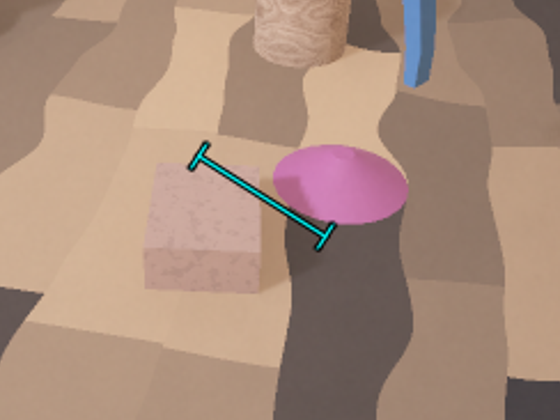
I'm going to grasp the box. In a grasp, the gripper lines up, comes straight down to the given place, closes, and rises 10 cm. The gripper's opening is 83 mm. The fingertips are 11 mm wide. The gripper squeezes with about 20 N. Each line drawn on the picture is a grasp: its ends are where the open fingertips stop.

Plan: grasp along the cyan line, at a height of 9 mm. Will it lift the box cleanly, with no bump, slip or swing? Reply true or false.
false
